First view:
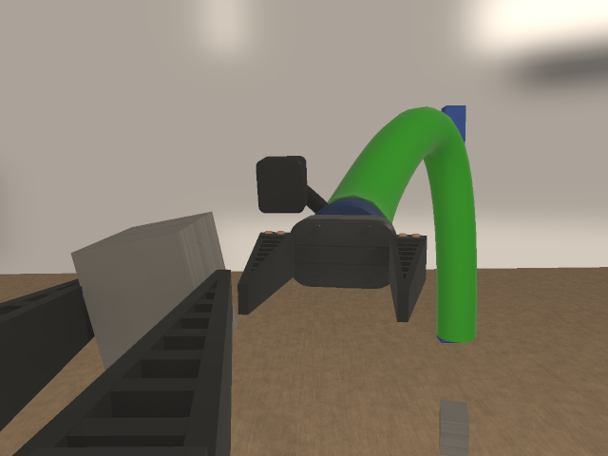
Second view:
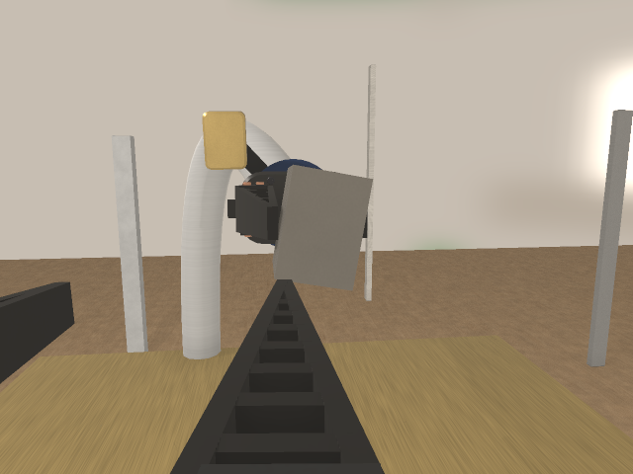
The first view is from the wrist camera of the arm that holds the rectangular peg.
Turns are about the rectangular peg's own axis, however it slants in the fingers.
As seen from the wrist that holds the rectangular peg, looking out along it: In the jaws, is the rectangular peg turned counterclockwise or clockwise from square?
counterclockwise

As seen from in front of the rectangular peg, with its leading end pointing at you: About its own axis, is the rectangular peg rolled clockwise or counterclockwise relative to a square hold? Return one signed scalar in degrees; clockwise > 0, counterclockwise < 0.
10

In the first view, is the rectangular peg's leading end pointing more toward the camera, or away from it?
away
